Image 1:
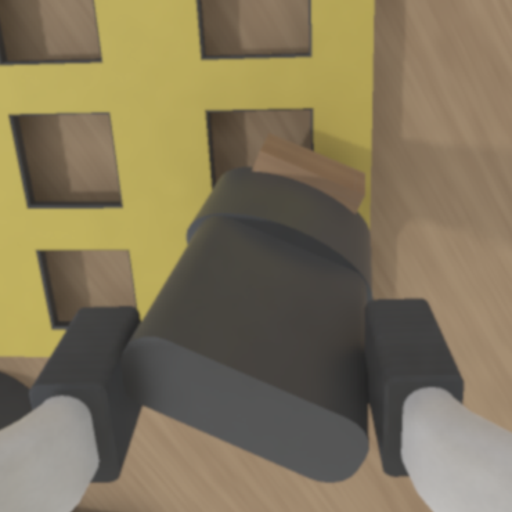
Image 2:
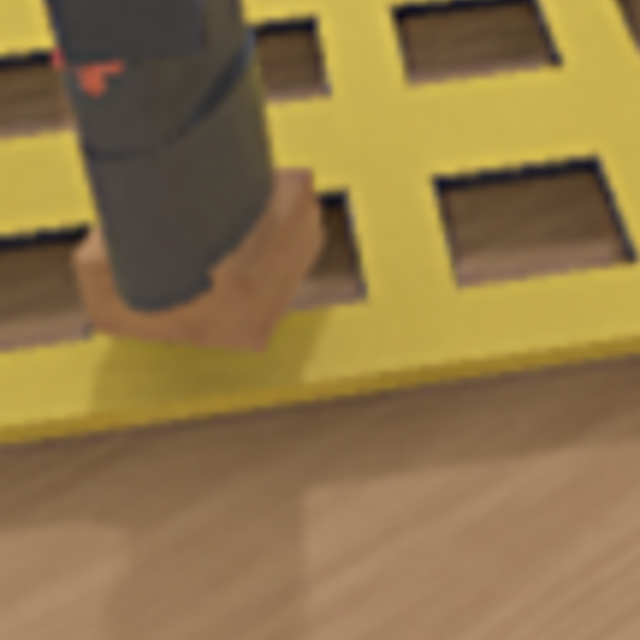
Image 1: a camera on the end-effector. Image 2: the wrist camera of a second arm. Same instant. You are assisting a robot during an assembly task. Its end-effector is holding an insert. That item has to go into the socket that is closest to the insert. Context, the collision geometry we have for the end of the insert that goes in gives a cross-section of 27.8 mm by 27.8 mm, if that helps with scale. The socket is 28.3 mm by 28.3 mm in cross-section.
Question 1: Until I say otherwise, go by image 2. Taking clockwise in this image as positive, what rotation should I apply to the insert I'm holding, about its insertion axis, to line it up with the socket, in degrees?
-23°
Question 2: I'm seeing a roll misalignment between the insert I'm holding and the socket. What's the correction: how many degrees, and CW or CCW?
23° CCW
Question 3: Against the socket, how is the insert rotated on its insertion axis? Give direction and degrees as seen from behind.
Clockwise 23°
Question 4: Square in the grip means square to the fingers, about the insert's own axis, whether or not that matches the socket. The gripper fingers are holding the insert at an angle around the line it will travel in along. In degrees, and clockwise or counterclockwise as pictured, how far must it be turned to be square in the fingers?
23 degrees, counterclockwise
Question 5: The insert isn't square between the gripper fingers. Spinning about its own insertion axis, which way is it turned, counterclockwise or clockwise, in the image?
clockwise
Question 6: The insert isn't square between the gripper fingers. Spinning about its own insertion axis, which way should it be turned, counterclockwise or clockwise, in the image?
counterclockwise
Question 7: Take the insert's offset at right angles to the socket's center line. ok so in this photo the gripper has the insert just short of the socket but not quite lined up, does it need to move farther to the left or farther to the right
farther to the right
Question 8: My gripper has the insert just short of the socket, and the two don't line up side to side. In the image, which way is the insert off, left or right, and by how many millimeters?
Left, 9.7 mm
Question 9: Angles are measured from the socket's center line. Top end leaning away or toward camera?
away
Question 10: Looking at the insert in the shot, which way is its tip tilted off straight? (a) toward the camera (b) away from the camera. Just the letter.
a
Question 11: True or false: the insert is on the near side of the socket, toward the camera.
True
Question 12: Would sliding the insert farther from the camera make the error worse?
No
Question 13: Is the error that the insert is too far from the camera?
No
